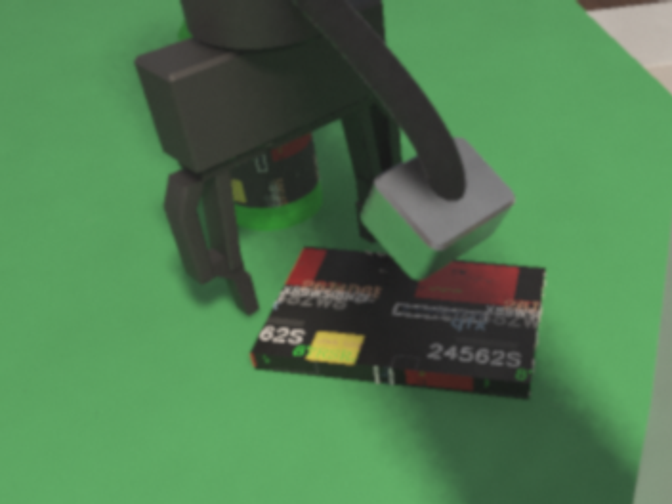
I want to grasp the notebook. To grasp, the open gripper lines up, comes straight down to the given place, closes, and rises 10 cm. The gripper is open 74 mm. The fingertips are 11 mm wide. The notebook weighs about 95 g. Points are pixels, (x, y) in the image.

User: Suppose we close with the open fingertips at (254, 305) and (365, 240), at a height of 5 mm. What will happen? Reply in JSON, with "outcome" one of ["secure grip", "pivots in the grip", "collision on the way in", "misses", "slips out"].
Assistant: {"outcome": "slips out"}
